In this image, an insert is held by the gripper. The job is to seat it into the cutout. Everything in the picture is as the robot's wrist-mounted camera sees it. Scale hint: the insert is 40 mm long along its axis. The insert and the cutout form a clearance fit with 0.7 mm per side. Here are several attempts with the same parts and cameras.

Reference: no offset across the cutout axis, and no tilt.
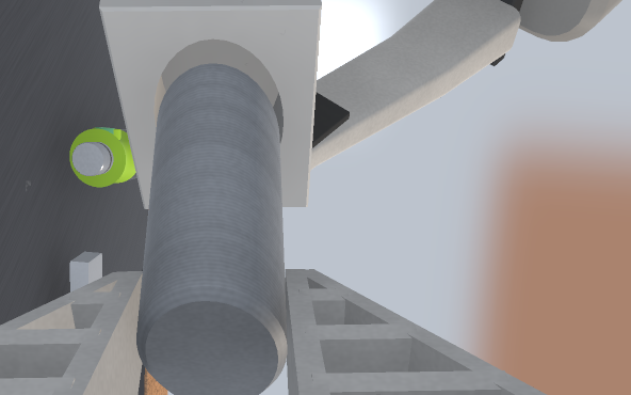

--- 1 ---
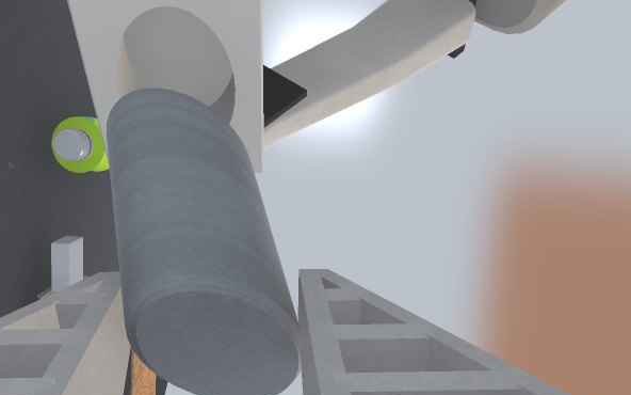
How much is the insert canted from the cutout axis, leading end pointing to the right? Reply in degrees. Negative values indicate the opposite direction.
-10

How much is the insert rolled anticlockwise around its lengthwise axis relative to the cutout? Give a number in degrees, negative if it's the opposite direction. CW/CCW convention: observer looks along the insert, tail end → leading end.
30

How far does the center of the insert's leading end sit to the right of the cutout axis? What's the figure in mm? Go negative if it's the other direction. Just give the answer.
2

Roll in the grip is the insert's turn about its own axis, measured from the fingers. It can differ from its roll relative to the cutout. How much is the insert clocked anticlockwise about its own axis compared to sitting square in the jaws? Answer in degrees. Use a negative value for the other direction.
30

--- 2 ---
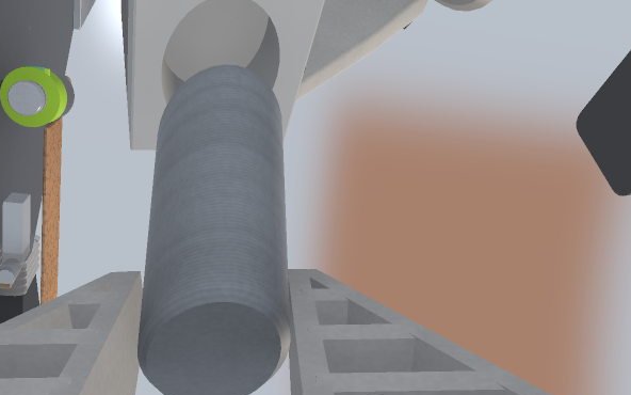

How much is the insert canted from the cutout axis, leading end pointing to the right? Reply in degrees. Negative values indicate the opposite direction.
7

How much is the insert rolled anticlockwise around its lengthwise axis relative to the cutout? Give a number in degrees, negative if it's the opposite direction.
-3

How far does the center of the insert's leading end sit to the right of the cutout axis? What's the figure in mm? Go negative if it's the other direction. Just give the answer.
-2

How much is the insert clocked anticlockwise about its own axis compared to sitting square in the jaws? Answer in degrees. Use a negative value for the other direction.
-13

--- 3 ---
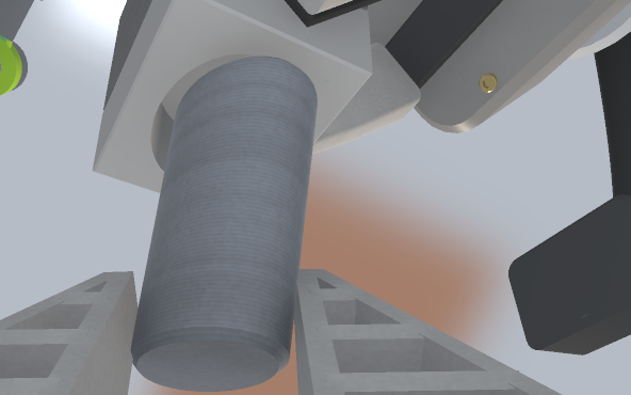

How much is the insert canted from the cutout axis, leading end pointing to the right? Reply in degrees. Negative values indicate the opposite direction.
5

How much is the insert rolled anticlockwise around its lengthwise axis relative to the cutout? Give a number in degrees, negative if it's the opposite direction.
1

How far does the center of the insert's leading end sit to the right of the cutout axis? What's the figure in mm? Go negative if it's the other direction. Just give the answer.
4

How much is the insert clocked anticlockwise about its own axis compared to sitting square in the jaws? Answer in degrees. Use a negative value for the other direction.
-26

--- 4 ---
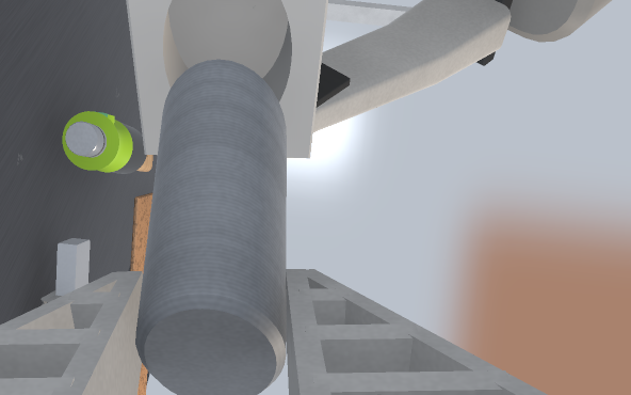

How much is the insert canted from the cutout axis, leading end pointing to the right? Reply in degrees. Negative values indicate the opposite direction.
1

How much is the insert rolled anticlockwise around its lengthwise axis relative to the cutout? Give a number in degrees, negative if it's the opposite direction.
3

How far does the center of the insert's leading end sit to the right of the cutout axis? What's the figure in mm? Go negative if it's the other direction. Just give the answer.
0

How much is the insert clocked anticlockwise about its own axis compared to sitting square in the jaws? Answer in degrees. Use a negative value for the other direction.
0

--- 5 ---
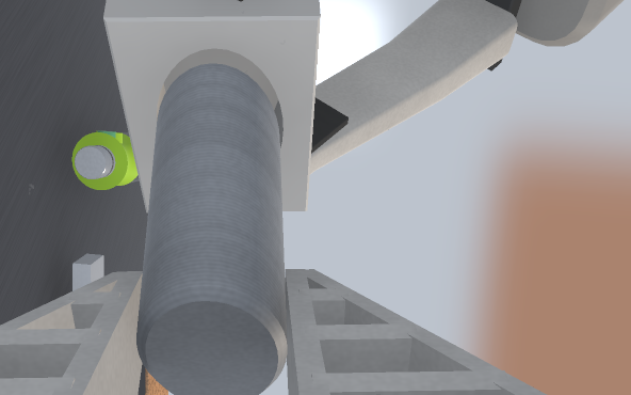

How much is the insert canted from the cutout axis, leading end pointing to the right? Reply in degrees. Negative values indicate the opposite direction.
0

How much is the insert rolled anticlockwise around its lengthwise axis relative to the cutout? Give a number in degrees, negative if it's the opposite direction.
0

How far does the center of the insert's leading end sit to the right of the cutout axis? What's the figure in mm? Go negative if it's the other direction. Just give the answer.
0

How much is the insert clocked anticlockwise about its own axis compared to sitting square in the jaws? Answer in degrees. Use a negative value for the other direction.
0

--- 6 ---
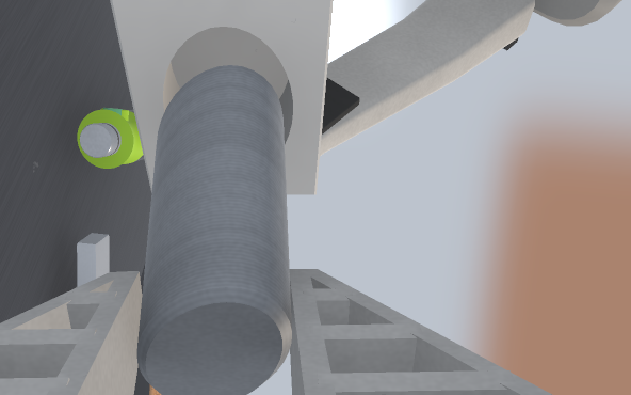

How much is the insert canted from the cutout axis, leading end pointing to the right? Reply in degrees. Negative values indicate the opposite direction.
-1

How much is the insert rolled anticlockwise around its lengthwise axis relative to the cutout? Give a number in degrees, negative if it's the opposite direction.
-16

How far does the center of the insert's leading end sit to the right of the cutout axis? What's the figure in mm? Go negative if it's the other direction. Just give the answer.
-1

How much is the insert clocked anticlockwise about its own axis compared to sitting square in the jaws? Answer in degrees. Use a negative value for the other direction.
-16

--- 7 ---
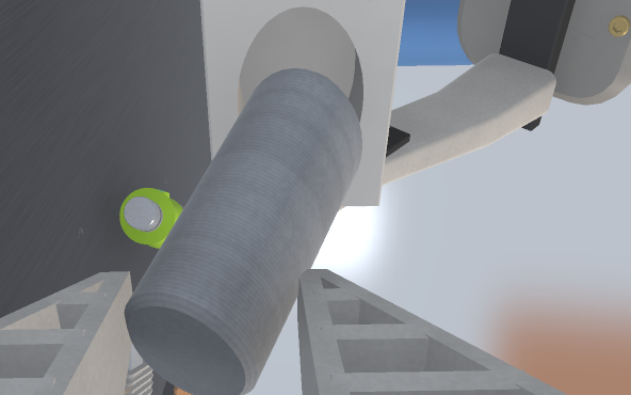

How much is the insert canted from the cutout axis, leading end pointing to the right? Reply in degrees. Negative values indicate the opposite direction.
26

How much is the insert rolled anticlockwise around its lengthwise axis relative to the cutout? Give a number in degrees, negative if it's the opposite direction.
-10

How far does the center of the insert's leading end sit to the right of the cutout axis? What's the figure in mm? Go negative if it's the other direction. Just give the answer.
0

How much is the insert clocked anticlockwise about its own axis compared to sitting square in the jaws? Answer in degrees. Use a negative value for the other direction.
-6
